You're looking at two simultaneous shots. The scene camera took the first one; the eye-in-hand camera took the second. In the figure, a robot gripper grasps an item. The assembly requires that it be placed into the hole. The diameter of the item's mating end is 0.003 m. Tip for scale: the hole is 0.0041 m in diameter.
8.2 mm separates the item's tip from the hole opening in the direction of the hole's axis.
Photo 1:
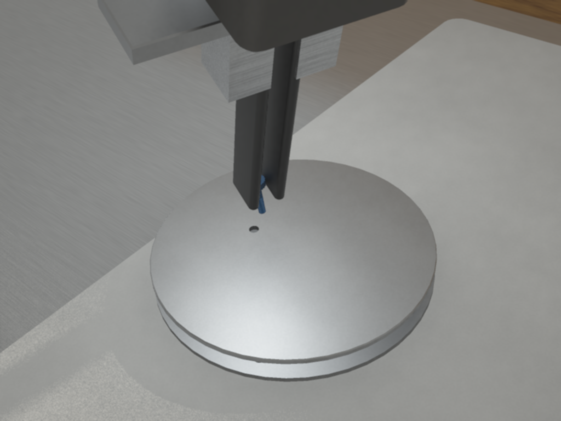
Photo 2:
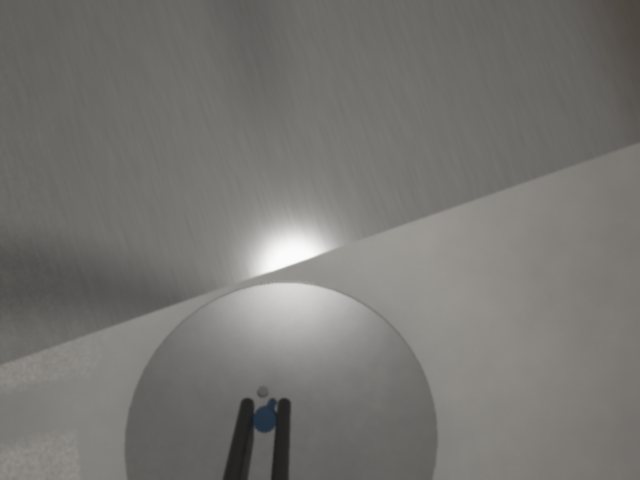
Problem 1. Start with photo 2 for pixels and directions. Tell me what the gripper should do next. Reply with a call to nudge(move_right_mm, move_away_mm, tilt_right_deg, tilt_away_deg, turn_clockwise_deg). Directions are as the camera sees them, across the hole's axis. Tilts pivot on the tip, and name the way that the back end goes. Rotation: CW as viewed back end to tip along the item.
nudge(-4.1, -0.3, 5, -1, 0)
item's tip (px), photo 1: [262, 211]
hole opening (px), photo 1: [253, 229]
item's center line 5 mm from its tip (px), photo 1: [260, 202]
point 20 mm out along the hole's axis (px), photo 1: [249, 190]
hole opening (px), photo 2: [262, 391]
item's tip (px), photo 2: [272, 402]
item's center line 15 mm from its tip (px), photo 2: [265, 418]
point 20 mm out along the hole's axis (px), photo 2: [257, 411]
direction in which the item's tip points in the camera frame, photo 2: [0.03, 0.08, 1.00]
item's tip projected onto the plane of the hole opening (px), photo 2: [273, 394]
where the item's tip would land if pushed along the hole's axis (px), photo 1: [263, 226]

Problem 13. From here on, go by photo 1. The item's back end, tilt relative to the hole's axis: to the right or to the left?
left

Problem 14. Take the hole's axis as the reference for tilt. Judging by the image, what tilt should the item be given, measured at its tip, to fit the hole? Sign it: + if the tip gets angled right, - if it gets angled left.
-4.6°
